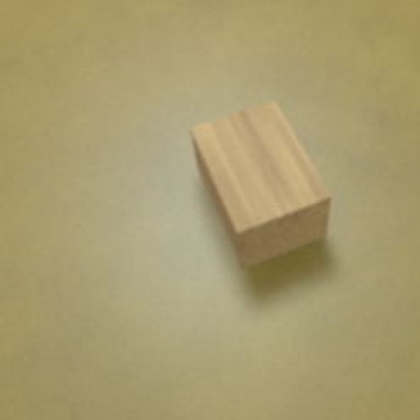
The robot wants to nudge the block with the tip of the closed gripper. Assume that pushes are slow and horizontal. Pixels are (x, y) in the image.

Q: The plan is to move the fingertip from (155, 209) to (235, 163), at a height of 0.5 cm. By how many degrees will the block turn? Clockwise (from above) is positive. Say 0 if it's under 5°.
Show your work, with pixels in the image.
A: In the image, it goes mostly right.
The center of mass is at (258, 181). Projected to the push's height, it's at (259, 191).
The push's line passes above the center of mass.
Pushing right, above the center of mass, turns it clockwise.
Answer: 34
